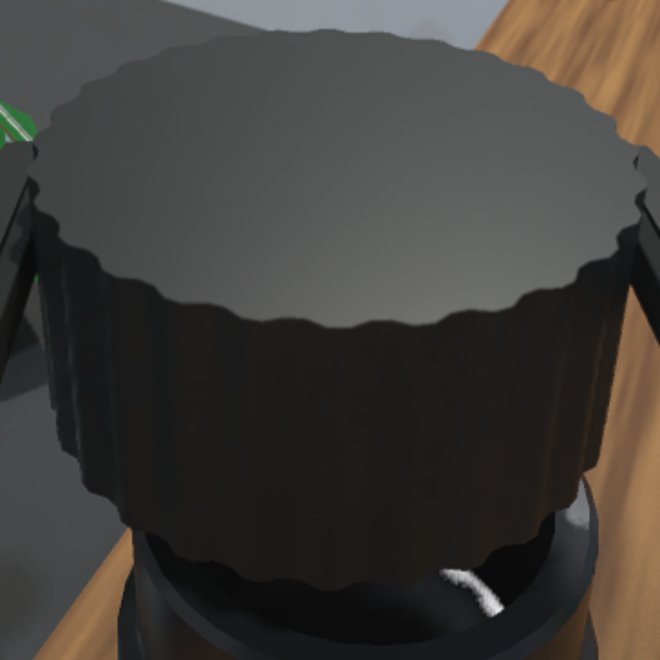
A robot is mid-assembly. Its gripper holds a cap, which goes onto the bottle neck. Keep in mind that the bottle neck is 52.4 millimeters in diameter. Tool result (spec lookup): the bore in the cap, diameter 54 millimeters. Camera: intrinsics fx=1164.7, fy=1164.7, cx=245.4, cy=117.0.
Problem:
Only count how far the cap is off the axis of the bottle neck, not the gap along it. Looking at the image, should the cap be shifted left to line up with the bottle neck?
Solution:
No

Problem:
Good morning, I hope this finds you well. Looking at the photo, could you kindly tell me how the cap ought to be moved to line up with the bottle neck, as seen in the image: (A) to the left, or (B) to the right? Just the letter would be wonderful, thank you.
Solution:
B

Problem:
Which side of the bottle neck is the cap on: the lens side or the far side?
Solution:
the far side
